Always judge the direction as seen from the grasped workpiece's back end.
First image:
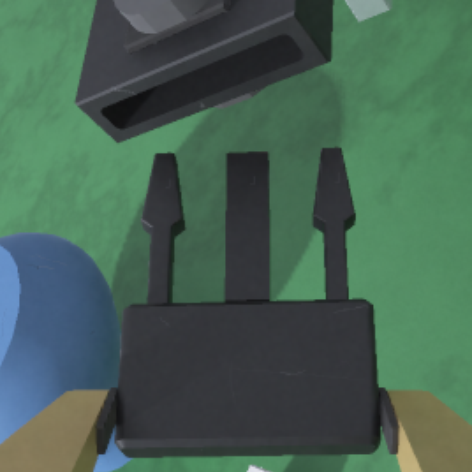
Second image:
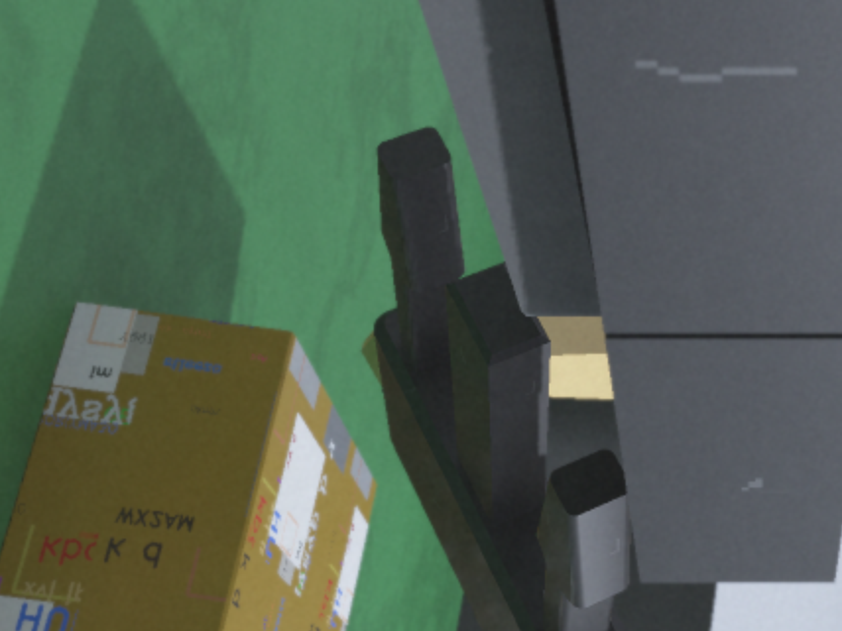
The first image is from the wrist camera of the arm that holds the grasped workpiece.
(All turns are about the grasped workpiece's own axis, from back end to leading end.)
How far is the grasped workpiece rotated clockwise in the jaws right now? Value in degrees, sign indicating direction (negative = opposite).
-3

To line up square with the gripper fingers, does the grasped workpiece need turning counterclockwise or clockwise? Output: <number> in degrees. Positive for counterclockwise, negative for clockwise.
-3
